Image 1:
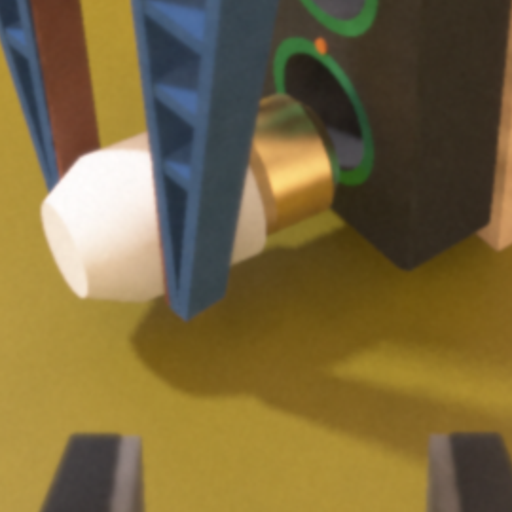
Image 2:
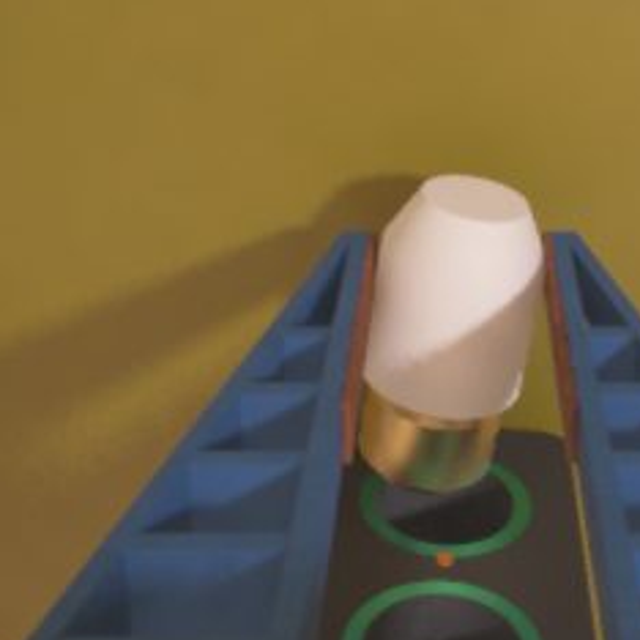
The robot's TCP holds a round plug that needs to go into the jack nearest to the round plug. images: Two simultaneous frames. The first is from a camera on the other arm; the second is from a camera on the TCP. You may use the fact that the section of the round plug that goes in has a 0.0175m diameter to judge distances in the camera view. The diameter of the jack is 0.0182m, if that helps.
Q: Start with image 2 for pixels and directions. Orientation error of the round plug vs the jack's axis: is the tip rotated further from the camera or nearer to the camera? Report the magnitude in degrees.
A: 0°
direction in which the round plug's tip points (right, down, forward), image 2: [-0.18, 0.94, 0.27]
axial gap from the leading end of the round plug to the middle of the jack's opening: 3.9 mm
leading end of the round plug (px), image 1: (316, 146)
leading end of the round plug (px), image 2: (421, 465)
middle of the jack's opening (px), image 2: (445, 500)
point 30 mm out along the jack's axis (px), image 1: (145, 206)
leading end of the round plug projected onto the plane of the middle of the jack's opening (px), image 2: (419, 491)
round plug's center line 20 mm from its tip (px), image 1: (188, 198)
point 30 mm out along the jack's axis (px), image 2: (460, 292)
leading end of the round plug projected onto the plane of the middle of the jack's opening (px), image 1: (338, 134)
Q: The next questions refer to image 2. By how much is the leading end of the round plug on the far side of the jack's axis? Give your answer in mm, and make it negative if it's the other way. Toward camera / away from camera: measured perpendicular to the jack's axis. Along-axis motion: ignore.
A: 1.7
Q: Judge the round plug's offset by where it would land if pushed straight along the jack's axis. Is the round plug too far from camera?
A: Yes
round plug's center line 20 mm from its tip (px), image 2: (448, 331)
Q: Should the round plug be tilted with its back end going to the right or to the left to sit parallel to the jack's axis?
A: left
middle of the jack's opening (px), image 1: (322, 112)
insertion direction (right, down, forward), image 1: [0.80, -0.46, 0.38]
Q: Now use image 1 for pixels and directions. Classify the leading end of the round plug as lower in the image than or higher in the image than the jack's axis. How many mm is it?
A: 3.8 mm lower
